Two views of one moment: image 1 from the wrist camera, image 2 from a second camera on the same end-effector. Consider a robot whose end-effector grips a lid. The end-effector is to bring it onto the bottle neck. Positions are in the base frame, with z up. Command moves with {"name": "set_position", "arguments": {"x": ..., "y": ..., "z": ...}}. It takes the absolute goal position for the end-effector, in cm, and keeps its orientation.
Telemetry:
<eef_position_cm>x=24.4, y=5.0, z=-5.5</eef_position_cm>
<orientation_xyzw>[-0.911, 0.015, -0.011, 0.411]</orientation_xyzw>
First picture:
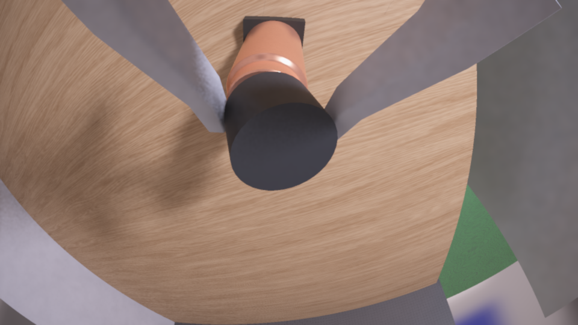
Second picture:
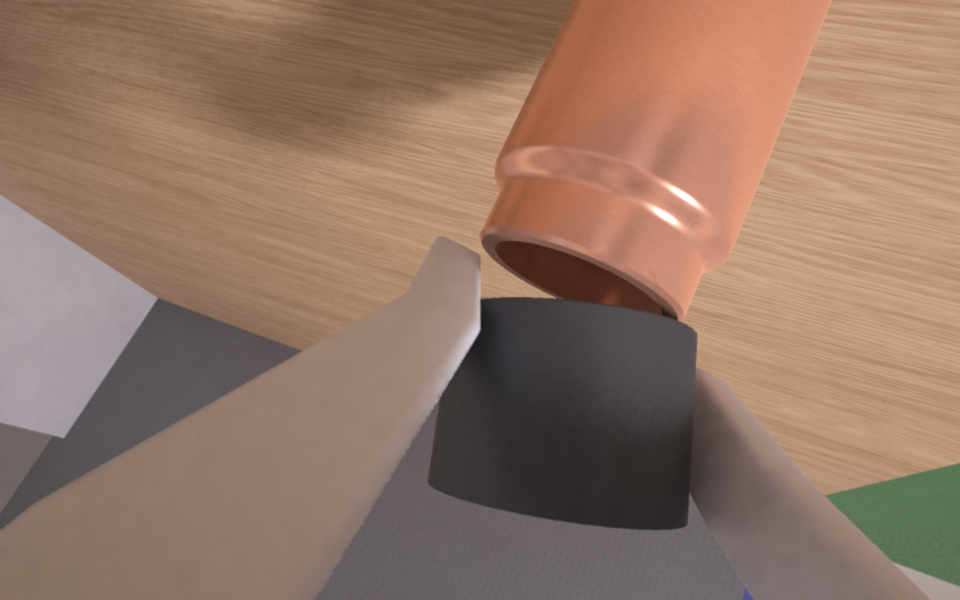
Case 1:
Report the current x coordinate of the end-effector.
24.4
